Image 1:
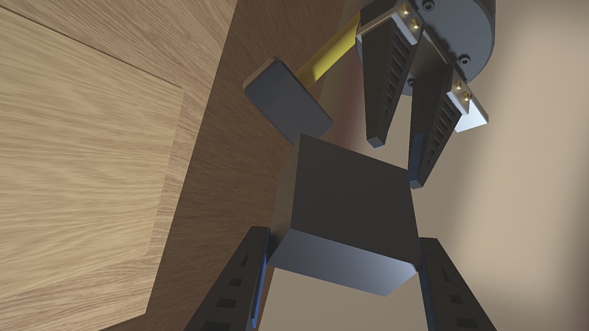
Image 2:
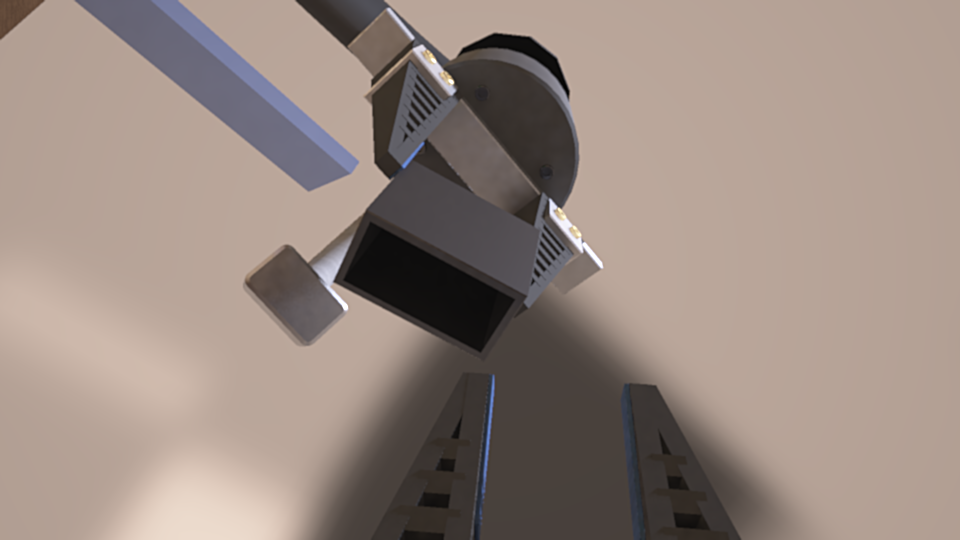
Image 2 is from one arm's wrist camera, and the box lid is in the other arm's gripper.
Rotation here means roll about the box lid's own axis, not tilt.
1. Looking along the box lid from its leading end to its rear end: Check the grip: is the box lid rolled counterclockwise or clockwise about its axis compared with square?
counterclockwise
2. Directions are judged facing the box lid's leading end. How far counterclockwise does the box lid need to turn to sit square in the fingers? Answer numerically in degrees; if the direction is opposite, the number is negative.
-22
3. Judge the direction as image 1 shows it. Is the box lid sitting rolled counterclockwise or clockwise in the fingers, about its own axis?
clockwise
